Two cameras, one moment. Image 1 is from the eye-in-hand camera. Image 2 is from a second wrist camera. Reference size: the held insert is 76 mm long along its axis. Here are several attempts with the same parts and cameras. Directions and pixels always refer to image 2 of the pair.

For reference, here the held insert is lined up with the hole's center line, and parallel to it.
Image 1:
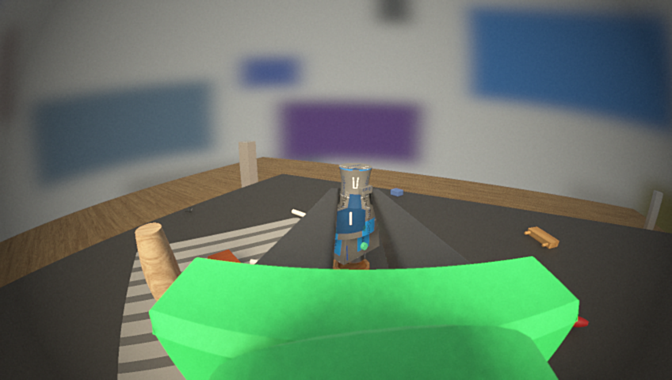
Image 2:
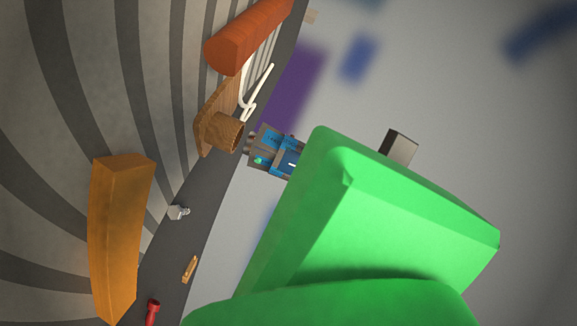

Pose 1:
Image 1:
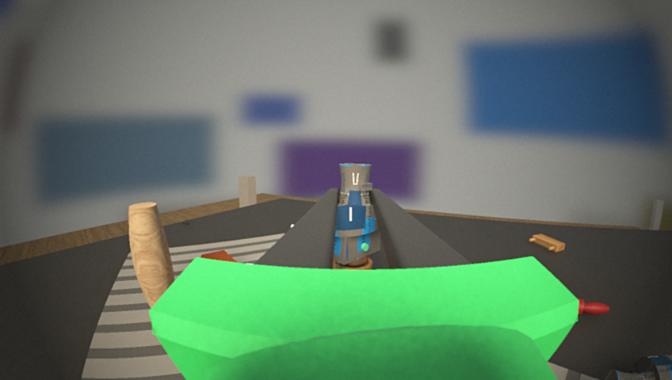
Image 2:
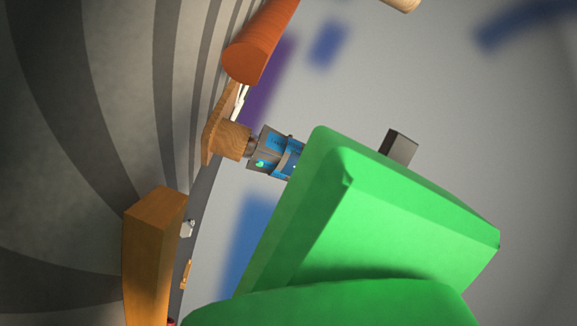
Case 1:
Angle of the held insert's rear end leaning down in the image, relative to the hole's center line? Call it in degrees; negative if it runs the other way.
0
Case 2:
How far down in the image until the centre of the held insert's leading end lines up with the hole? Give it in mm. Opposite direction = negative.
0.8
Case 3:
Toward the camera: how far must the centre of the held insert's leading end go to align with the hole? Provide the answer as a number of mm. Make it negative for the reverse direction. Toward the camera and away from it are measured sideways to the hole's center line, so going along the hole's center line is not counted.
0.3
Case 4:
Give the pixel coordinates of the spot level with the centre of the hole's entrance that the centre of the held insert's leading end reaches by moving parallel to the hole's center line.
(246, 144)

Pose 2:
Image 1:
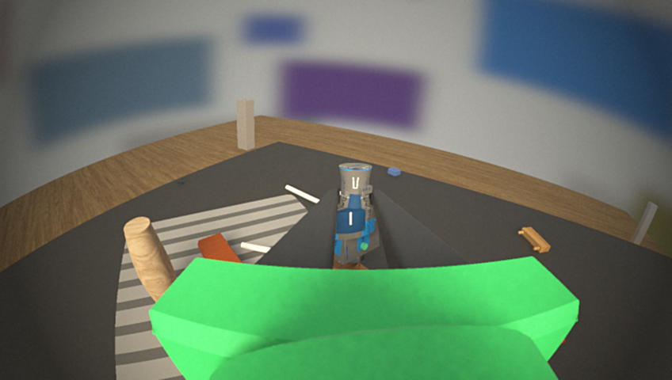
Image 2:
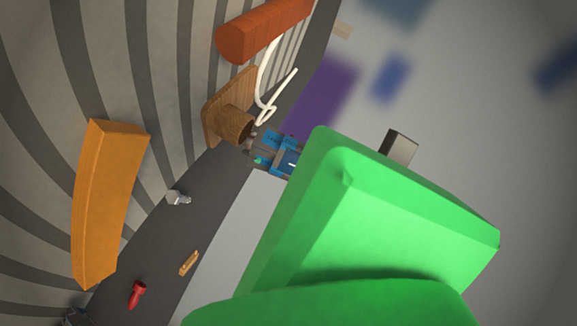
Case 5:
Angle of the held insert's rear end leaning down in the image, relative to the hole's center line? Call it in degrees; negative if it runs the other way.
-7
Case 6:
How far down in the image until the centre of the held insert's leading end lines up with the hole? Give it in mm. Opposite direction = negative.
-7.0
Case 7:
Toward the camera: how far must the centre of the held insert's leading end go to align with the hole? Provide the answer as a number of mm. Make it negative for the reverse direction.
1.7
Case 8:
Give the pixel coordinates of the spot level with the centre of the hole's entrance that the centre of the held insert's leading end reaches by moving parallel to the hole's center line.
(242, 139)
